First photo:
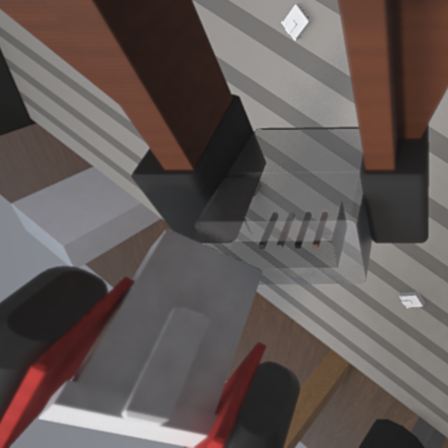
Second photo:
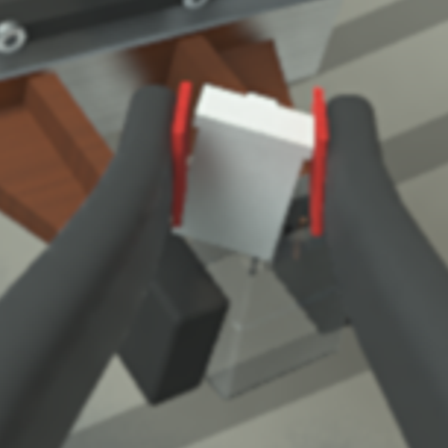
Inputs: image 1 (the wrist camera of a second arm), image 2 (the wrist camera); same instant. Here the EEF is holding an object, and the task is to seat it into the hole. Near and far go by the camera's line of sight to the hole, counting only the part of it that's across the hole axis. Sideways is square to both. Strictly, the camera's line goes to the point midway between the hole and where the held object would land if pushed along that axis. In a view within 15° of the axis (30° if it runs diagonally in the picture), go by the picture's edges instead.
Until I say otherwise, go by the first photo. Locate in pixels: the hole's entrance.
x=285, y=254

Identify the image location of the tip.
x=210, y=257

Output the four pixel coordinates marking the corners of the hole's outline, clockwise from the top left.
x=229, y=241, x=331, y=240, x=337, y=267, x=242, y=268

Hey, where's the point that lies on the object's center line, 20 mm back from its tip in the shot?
x=133, y=424

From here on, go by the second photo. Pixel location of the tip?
x=223, y=234

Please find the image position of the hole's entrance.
x=284, y=219

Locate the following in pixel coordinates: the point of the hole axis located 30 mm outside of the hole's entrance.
x=325, y=29

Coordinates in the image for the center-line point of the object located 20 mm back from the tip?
x=258, y=118

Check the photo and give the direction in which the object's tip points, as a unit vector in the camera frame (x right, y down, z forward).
[-0.18, 0.80, 0.56]

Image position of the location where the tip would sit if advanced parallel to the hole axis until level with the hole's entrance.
x=223, y=238

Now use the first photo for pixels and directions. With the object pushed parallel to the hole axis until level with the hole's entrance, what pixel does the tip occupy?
x=212, y=253

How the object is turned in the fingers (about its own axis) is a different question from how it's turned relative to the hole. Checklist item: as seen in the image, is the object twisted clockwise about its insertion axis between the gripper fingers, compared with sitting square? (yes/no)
Yes

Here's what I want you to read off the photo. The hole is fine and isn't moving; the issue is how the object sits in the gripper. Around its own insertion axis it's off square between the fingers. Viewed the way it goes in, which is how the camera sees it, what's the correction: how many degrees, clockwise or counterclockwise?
8 degrees counterclockwise

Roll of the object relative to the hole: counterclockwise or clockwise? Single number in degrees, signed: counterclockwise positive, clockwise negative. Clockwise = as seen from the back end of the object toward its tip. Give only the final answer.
-46

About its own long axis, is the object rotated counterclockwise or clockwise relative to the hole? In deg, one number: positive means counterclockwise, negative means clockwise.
-46

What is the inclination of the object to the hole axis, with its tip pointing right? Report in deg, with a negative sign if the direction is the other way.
-3

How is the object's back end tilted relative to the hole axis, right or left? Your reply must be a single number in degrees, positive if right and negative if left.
3

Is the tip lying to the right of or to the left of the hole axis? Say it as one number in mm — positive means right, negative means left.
-8.6

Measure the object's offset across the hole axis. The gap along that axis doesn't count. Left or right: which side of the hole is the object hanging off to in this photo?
left

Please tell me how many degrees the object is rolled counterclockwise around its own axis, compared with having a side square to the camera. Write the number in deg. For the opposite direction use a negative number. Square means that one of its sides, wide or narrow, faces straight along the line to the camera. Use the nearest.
-12

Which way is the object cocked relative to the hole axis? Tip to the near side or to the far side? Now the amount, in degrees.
near side, 5°

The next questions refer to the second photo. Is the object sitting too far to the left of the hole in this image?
Yes
